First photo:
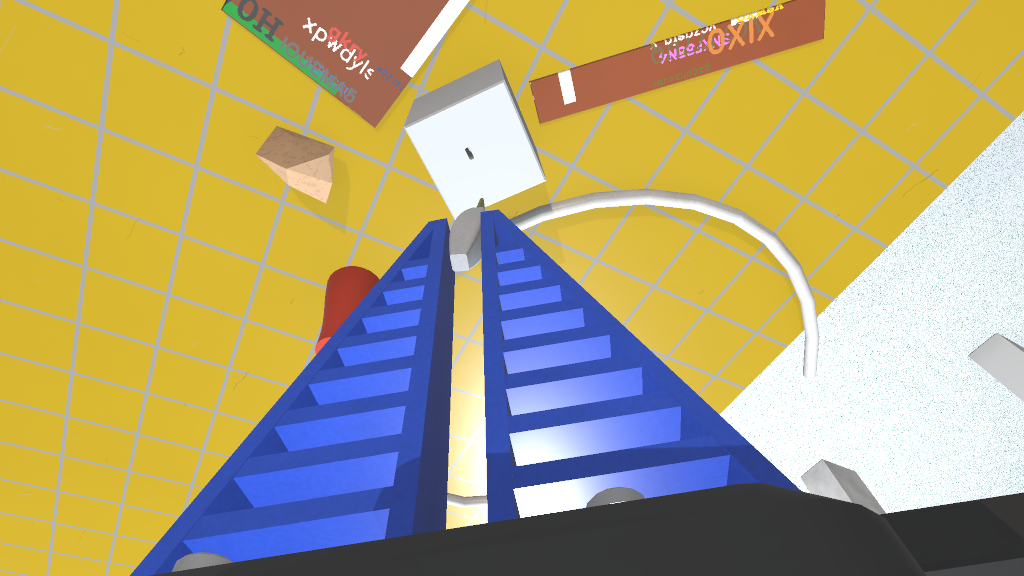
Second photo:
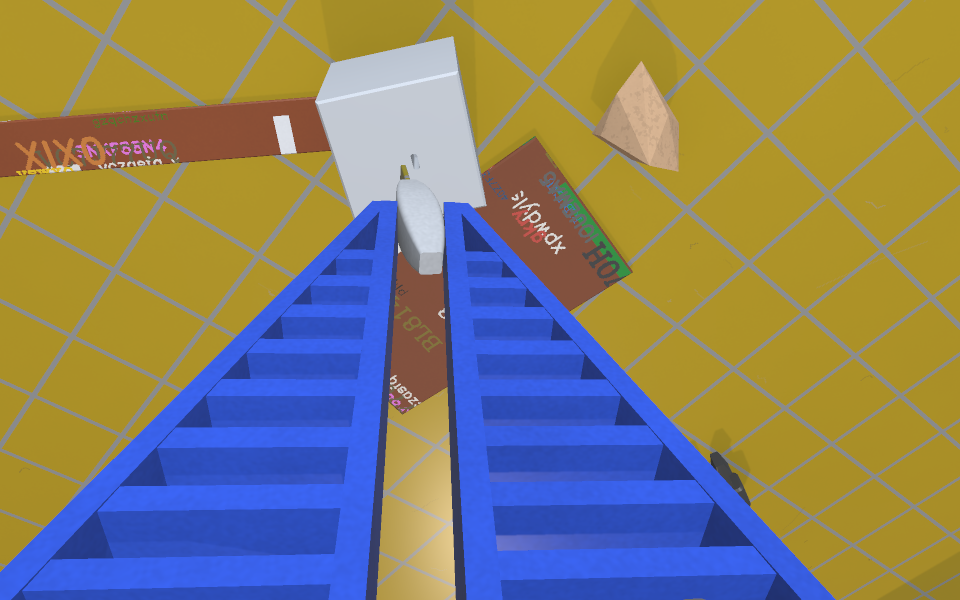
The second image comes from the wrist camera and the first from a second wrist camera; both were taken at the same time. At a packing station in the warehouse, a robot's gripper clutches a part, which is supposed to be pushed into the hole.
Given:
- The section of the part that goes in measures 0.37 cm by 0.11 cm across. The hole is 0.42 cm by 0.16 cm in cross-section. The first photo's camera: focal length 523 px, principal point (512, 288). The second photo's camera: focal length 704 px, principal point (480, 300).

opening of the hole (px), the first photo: (469, 153)
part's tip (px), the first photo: (482, 203)
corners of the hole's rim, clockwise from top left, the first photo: (464, 148), (469, 146), (474, 158), (470, 160)
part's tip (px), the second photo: (402, 172)
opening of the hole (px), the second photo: (415, 161)
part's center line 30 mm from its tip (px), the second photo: (425, 245)
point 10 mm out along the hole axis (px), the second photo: (414, 177)
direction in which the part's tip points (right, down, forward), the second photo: [-0.22, -0.58, 0.78]
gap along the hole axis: 24 mm
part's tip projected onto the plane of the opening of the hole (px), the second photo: (405, 132)
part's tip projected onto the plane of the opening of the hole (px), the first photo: (481, 173)
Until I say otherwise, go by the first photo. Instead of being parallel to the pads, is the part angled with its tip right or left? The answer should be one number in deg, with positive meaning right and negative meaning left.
9
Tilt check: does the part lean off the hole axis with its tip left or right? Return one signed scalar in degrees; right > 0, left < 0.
10
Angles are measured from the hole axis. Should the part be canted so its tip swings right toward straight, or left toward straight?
Left
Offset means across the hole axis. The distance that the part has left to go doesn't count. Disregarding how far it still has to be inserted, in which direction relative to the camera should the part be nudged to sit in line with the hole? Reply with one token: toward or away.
toward
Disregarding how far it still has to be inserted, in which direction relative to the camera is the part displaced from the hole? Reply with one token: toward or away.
away
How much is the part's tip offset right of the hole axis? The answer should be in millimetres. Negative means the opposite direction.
4
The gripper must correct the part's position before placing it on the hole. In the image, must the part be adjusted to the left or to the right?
To the left
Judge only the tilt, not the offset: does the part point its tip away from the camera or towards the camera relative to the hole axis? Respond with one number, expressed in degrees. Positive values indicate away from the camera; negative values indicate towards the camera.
1
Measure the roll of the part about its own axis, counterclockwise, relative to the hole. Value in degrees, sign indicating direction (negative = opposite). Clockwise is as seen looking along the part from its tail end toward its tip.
-17
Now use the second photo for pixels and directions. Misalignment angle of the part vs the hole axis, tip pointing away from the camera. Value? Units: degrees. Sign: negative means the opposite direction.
-3
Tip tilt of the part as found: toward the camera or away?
As found, the tip is tilted 3° toward the camera.
